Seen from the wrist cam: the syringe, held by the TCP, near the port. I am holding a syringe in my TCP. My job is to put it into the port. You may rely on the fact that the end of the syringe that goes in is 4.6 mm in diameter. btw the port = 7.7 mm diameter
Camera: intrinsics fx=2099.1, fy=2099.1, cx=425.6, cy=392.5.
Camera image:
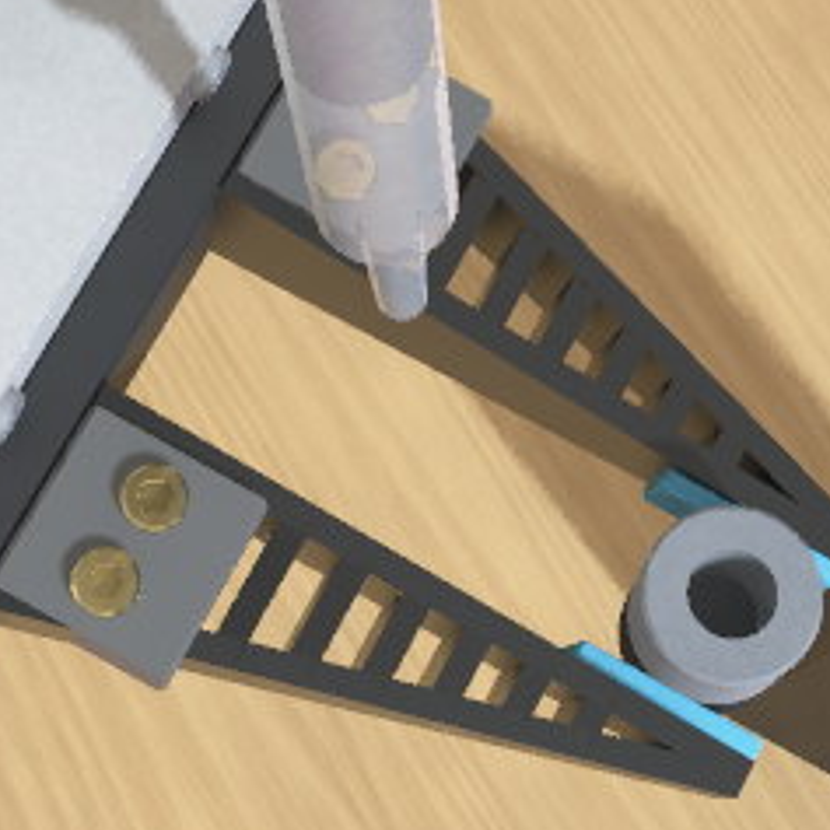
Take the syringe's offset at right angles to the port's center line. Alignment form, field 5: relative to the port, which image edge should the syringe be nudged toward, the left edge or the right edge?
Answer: Right edge
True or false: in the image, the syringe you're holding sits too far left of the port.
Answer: True
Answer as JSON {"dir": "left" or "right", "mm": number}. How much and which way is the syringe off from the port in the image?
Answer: {"dir": "left", "mm": 27.4}
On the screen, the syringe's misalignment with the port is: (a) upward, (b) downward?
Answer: (a) upward
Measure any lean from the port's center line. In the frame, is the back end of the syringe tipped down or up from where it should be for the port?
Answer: up
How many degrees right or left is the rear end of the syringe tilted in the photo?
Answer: 3° left.
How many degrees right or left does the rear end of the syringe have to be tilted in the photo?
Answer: 3° right.
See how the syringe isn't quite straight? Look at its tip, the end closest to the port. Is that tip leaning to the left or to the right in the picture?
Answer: Right
